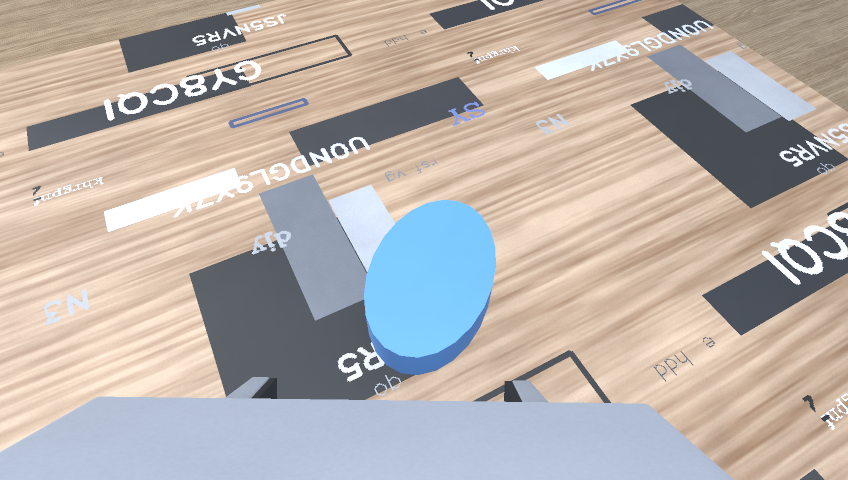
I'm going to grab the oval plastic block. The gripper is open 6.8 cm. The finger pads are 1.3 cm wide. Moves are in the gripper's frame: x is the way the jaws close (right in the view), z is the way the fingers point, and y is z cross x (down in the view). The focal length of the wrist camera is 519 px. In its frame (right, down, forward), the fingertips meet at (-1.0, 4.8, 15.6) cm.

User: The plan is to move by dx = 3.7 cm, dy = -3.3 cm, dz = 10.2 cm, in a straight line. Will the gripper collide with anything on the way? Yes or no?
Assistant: Yes
